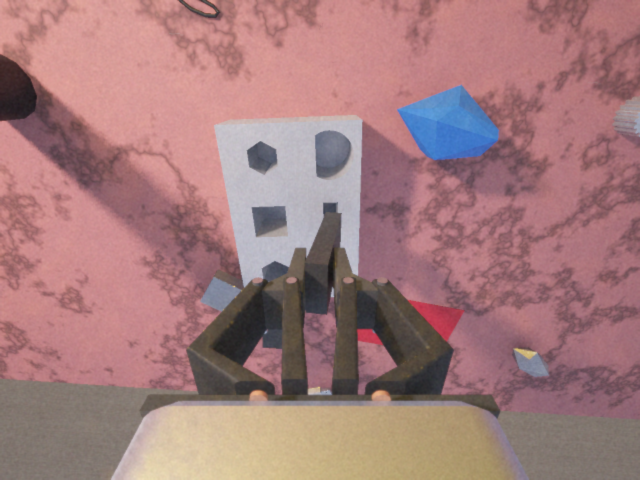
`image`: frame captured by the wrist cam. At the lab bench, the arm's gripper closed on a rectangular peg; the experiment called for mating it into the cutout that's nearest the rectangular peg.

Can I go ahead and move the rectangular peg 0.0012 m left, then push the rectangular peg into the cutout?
No. Swing the rectangular peg's back end 9 degrees right and 4 degrees to the far side, pivoting on its tip. Then make that move, and guide it straight in.
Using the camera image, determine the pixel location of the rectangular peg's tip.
(333, 231)
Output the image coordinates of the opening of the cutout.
(330, 220)
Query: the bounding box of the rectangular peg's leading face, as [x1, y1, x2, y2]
[325, 212, 341, 250]
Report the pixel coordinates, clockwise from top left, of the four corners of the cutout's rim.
(322, 202), (337, 202), (338, 236), (323, 237)
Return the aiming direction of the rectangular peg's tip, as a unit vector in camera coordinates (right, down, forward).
[0.15, -0.41, 0.90]
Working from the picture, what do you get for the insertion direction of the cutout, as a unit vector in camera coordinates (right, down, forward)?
[0.00, -0.46, 0.89]
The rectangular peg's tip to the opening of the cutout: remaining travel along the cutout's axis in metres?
0.0220 m
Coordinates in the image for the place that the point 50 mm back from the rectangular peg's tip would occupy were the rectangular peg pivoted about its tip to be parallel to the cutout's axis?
(336, 268)
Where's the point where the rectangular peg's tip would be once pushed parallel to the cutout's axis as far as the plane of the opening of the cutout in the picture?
(332, 219)
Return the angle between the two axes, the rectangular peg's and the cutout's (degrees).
9 degrees
